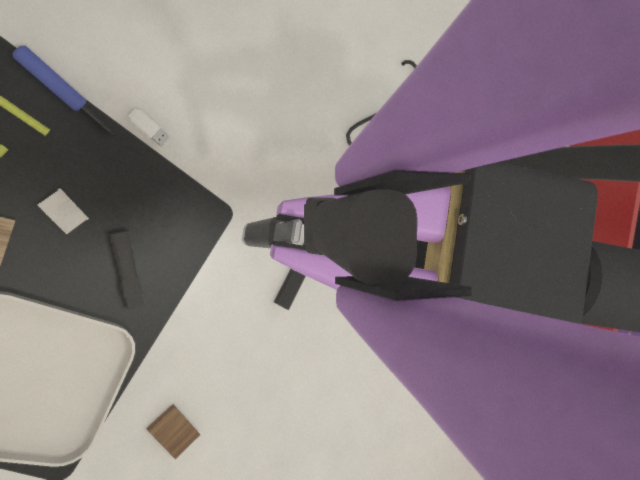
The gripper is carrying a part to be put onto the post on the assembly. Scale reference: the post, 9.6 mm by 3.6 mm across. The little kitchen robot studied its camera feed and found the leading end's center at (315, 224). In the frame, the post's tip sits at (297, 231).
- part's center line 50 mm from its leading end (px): (351, 231)
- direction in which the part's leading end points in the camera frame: [-0.17, -0.07, 0.98]
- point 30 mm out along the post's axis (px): (320, 229)
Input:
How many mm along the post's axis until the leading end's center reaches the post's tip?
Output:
Unclear when looking along the axis: probably 19 to 37 mm. A side view would help.
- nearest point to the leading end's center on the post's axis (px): (314, 230)
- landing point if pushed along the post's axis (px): (298, 226)
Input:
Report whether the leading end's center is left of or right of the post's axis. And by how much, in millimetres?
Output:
right, 0.5 mm
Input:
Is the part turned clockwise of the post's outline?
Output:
No.
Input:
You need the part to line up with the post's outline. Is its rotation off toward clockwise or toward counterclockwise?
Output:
It's off toward counterclockwise.
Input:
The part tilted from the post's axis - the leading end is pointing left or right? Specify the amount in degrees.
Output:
right, 8°
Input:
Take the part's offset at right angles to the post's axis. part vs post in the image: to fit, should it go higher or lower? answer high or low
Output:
low
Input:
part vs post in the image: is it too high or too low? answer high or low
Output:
high
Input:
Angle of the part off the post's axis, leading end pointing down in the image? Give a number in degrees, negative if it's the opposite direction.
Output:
-4
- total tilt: 9°
